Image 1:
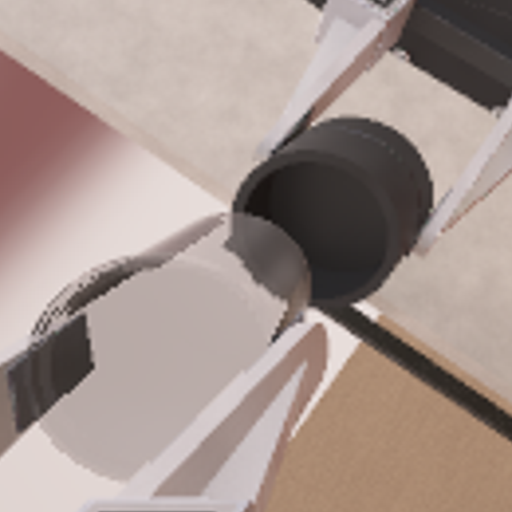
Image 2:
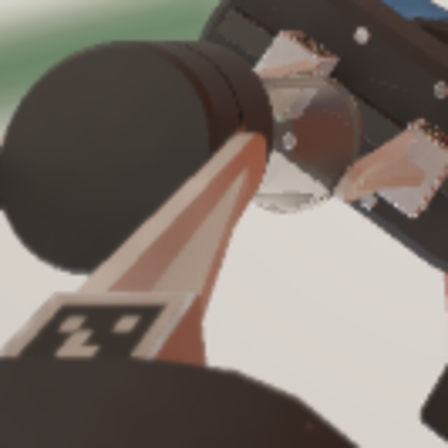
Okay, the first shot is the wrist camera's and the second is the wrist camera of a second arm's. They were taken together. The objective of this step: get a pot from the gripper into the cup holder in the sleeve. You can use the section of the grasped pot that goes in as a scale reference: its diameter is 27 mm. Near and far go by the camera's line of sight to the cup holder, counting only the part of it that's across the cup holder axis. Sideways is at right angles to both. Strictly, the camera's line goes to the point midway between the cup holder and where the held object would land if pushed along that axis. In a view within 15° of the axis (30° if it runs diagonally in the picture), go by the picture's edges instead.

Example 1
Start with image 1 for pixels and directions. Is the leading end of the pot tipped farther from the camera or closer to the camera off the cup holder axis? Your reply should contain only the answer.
Farther
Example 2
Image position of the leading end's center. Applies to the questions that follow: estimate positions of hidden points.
[232, 285]
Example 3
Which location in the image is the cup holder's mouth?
[315, 231]
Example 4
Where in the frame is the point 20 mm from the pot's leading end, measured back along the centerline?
[186, 338]
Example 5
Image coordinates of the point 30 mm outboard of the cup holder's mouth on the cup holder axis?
[243, 302]
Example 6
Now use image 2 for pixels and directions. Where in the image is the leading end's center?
[238, 136]
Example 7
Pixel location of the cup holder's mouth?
[180, 137]
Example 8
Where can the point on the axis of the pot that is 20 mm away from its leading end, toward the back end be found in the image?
[279, 139]
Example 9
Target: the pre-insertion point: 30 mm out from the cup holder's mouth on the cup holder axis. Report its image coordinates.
[248, 122]
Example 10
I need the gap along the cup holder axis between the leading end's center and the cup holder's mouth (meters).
0.032
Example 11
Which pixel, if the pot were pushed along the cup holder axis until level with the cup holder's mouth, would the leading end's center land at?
[163, 156]
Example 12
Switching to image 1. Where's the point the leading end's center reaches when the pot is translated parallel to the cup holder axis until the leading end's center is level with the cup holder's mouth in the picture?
[310, 212]
